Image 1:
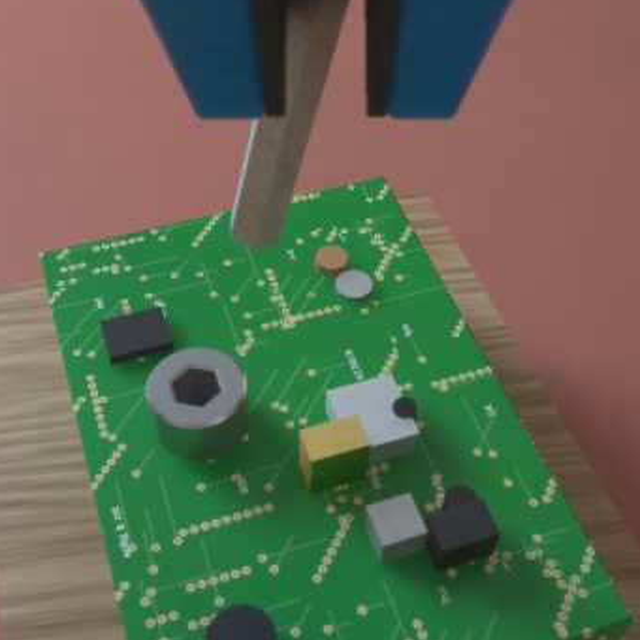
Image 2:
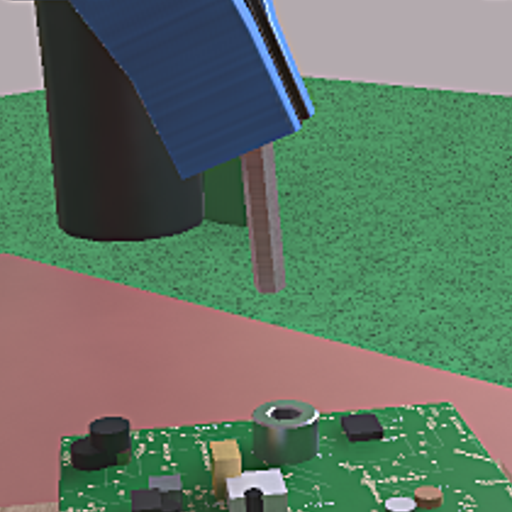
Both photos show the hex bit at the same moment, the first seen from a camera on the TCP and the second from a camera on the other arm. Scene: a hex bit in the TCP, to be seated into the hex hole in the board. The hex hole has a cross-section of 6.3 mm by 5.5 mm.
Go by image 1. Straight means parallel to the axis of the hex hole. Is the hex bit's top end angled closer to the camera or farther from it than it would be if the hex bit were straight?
It's angled closer to the camera.

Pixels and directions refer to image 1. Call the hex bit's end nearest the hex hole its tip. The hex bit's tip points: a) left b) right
a

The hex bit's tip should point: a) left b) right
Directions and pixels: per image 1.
b

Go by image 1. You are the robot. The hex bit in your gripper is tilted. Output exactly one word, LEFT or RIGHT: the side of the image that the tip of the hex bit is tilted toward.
LEFT

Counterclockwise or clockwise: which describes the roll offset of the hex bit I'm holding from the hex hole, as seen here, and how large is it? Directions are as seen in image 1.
Clockwise, 19°.

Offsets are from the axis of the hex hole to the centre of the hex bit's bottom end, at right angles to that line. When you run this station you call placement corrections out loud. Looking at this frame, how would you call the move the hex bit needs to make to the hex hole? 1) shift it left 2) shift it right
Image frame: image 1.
1

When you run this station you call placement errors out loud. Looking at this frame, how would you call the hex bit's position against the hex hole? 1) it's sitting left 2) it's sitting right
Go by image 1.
2

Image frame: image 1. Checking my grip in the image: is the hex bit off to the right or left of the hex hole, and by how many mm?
Right, 8.0 mm

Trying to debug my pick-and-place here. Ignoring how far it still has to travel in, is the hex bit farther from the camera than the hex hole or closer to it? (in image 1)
Closer
